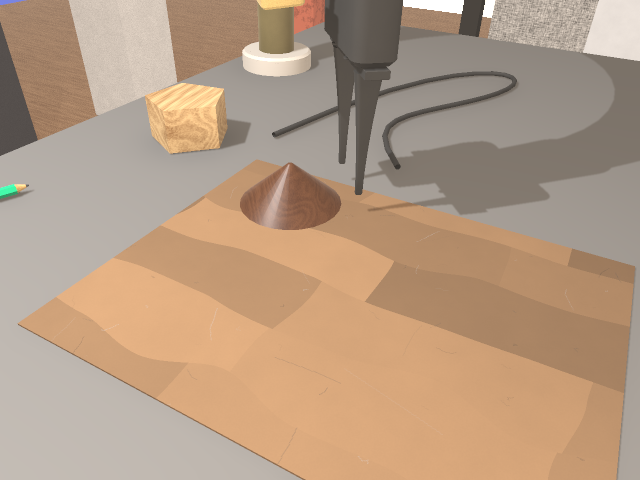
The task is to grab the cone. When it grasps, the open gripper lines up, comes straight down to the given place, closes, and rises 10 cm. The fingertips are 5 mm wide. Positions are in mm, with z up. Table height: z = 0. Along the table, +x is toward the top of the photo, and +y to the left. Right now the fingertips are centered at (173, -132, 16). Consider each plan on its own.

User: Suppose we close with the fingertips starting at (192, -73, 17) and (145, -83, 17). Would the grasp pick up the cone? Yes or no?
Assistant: No

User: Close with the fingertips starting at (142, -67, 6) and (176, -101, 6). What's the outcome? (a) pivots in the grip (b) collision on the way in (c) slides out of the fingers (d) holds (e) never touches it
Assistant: b

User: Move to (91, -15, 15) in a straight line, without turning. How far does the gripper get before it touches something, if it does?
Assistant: About 31 mm

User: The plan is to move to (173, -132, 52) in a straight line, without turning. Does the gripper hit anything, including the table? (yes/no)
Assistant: no

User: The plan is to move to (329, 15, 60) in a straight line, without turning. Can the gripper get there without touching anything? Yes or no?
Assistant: Yes

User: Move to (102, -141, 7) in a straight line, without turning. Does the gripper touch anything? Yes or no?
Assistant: No
